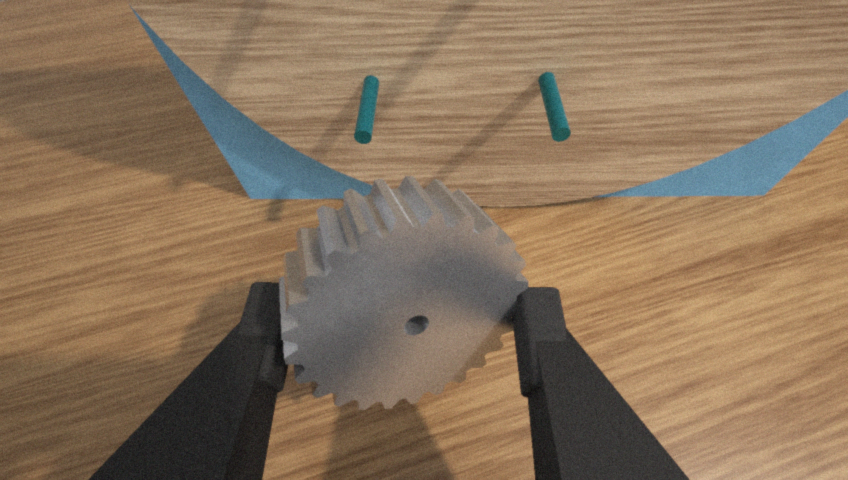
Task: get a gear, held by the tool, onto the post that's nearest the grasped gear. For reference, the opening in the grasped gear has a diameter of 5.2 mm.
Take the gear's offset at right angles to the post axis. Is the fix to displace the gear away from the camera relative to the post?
No
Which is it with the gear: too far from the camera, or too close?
Too far from the camera, 2.3 mm.
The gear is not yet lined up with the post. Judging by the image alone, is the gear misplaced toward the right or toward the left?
Toward the right
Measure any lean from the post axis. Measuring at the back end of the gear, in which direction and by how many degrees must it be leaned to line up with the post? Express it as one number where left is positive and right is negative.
+16°
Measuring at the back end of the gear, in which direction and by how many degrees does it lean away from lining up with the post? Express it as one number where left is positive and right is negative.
-16°
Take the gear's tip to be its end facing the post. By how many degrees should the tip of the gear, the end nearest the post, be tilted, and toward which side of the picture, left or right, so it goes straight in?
16° to the right
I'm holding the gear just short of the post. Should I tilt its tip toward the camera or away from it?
Toward the camera.
